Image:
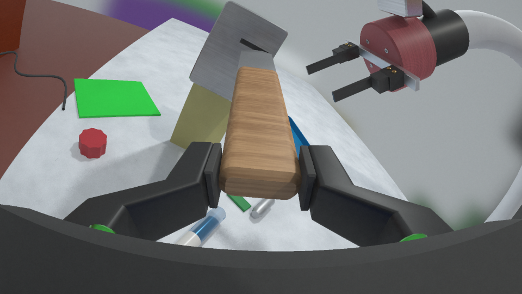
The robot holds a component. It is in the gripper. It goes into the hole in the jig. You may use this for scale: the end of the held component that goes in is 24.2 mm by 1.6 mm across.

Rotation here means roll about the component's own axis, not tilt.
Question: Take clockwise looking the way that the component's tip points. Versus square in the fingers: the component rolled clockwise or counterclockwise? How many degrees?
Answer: 8 deg clockwise

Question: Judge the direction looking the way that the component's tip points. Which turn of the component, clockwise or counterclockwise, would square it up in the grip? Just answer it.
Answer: Counterclockwise
